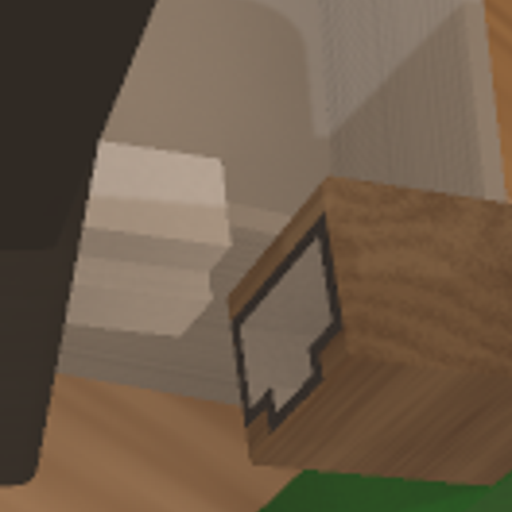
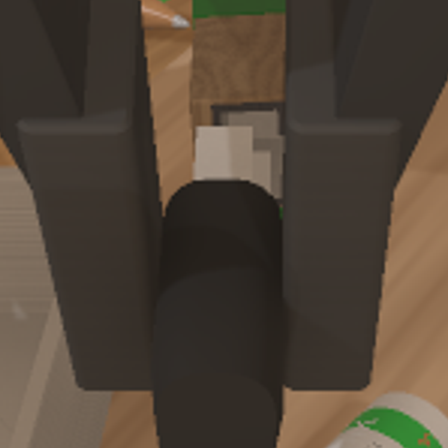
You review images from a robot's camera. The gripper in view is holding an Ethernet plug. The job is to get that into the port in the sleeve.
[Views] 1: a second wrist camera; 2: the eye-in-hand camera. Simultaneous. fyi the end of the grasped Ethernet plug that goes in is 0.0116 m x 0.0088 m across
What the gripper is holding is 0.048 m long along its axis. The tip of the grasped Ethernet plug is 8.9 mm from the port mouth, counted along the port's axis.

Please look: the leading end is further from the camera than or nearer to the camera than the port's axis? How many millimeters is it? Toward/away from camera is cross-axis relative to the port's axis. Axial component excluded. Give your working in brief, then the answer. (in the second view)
The second view: leading end at (226, 170), port at (252, 156)
The first view: leading end at (191, 249), port at (283, 325)
Let g be the gap along the axis, d the offset away from the second view's camera, and s the offset to the right in the second view
s ≈ -3.2 mm
In the second view it looks 1.6 mm out along the axis: 0.5 g + 0.87 d + 0.02 s = 1.6
In the first view it looks 7.2 mm out along the axis: 0.88 g + 0.41 d - 0.23 s = 7.2
Solving: g = 8.8 mm, d = -3.2 mm
So: 3.2 mm nearer
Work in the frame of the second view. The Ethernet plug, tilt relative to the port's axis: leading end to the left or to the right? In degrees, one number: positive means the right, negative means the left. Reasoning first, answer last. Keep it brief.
Leading end at (226, 170)
30 mm back along its center line: (220, 320)
If it were straight, that would be at (220, 320)
The difference has a component of 0.0 px to the left
At about 9.26 px/mm, that's 0.0 / 9.26 = 0.0 mm
Its rear end leans asin(0.0 / 30) = 0° that way
So: 0
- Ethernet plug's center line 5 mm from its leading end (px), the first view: (126, 240)
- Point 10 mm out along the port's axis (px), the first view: (160, 310)
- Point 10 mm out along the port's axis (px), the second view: (251, 199)
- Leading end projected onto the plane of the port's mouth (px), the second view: (227, 132)
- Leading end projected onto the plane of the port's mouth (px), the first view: (301, 264)
